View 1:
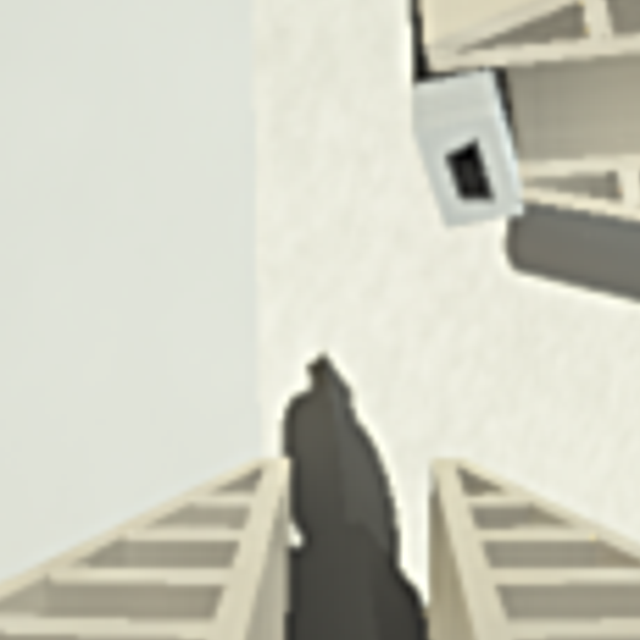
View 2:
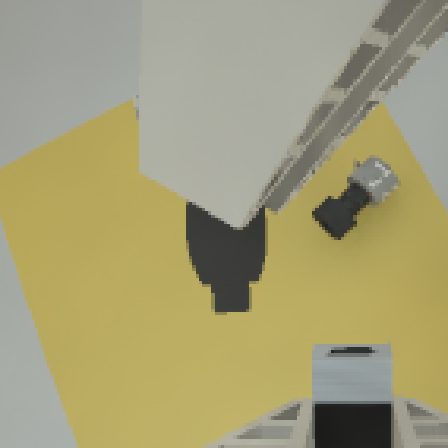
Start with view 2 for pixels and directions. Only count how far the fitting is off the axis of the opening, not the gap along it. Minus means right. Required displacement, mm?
-17.5 mm
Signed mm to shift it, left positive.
-17.5 mm
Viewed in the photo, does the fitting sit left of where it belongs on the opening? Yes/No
Yes
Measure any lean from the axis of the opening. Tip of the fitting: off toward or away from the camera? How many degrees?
Away, 6.9°
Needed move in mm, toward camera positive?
19.5 mm
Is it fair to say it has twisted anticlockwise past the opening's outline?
Yes
